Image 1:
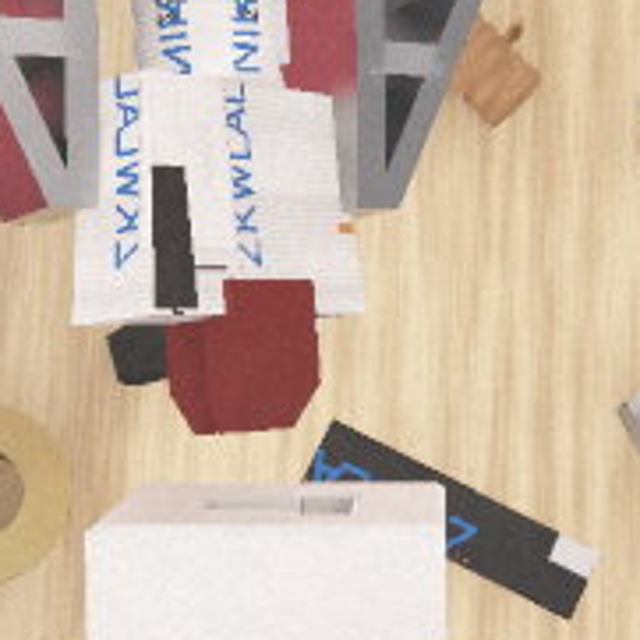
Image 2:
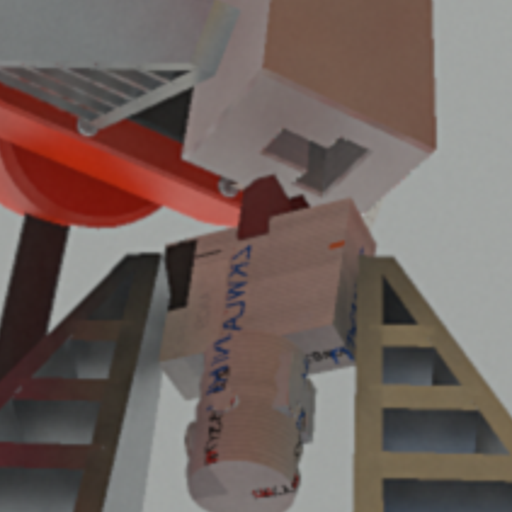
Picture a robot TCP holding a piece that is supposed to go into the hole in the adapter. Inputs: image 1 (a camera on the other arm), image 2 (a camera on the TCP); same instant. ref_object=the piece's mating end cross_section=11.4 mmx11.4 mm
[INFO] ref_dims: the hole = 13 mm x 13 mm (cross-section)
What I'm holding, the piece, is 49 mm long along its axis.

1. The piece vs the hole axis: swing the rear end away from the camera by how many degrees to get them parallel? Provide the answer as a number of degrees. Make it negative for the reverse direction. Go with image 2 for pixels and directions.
7
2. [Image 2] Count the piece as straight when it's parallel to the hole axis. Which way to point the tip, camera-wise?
Toward the camera.
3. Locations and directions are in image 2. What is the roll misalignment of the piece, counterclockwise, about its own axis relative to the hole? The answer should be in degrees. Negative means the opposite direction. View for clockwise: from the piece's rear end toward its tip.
-35
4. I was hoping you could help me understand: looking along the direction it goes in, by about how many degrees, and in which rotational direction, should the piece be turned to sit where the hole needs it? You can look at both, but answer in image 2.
35° counterclockwise
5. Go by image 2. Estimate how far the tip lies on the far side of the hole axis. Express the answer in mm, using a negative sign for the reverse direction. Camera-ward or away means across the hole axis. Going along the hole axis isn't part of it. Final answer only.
1
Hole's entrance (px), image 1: [281, 502]
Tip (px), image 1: [235, 432]
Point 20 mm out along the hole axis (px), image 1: [278, 284]
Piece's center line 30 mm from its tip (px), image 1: [211, 102]
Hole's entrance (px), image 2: [309, 158]
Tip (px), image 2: [275, 193]
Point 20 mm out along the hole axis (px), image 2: [301, 267]
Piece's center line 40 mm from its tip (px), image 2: [249, 424]
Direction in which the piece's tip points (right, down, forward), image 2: [0.08, -0.61, 0.79]
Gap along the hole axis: 7 mm
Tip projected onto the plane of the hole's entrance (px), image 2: [278, 158]
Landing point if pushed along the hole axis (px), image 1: [236, 507]
